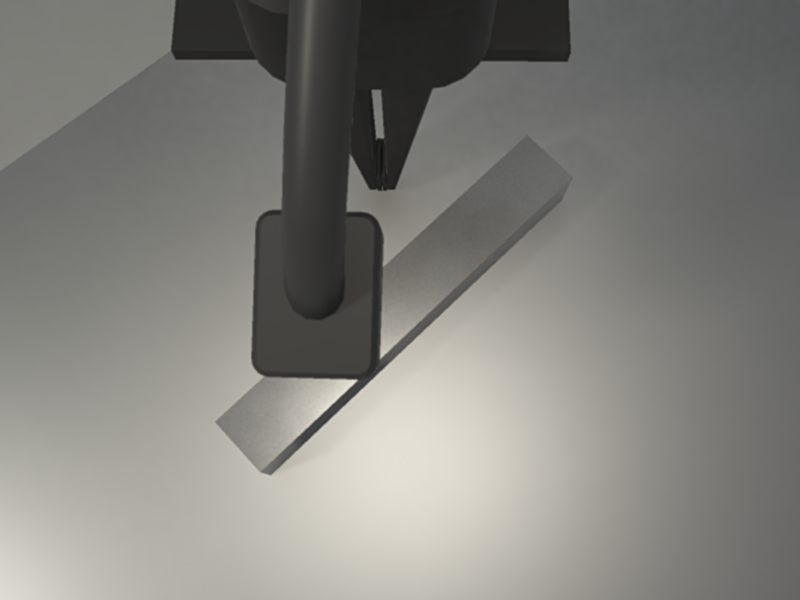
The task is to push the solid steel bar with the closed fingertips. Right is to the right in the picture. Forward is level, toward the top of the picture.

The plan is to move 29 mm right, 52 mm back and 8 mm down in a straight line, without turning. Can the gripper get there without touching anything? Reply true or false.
false
